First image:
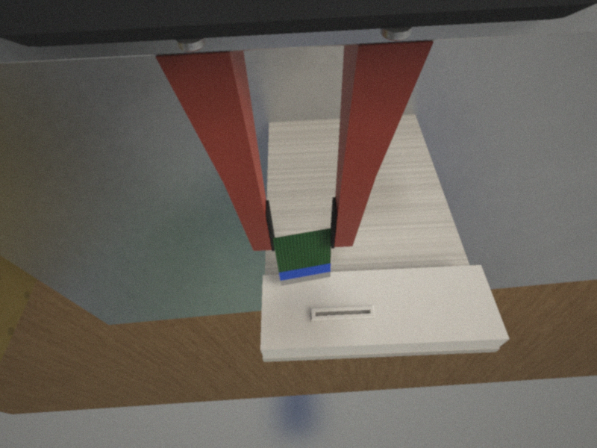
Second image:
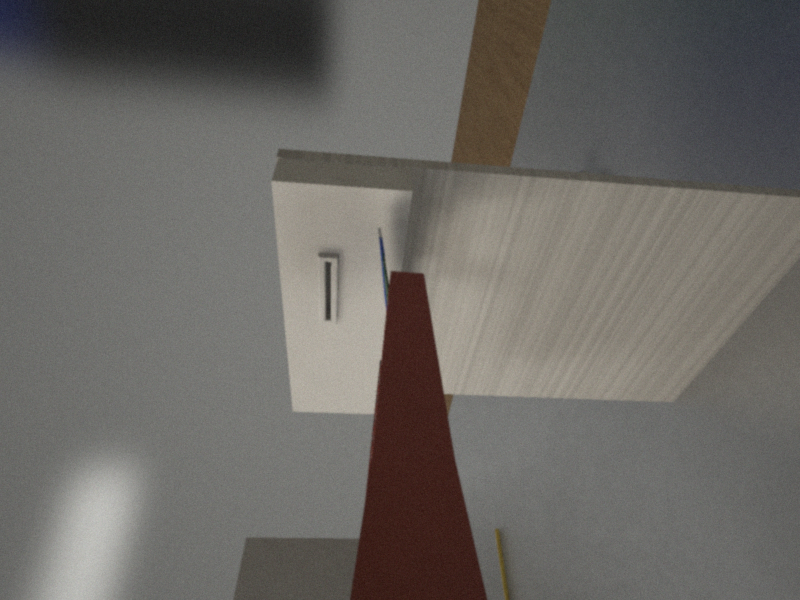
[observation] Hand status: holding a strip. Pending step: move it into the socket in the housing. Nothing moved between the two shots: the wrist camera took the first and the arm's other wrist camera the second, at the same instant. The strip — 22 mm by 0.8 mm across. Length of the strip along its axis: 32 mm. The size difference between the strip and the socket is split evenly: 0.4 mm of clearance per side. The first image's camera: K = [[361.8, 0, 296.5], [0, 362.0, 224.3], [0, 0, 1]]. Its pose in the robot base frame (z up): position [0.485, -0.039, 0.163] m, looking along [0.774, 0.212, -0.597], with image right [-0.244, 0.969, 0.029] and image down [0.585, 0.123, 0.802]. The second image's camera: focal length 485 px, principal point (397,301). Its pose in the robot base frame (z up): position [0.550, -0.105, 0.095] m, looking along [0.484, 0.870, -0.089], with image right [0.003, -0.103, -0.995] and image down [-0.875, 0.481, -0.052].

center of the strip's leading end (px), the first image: (305,280)
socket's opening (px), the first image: (342,312)
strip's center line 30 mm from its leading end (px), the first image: (302,236)
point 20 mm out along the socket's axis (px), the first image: (345,291)
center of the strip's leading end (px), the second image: (382,261)
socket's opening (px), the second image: (328,293)
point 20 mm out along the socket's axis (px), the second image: (322,346)
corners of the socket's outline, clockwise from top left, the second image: (325,262), (331,262), (330,320), (325,320)
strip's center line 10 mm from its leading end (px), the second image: (386,287)
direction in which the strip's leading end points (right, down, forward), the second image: [-0.12, -0.69, 0.71]
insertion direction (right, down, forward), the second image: [-0.03, -0.70, 0.71]
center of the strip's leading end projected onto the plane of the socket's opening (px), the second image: (382,256)
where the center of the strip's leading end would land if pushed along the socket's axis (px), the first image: (305,283)

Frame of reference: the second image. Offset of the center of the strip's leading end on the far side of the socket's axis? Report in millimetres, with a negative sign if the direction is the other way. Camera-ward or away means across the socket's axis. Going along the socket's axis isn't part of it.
-14.8

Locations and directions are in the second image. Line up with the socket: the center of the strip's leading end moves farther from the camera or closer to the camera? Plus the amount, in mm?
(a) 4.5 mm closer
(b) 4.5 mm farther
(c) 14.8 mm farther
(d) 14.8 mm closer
c

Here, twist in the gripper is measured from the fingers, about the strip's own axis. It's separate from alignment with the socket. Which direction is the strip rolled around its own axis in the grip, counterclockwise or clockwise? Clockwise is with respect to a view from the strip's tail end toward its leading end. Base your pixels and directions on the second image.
counterclockwise

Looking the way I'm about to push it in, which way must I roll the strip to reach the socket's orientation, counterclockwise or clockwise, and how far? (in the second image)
Clockwise, 8°.

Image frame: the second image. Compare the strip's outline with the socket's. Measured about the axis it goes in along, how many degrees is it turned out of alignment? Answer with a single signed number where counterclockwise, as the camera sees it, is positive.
+8 degrees

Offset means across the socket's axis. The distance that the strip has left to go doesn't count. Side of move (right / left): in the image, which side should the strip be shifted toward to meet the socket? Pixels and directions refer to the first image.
Right

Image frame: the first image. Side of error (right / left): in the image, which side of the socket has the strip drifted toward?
Left
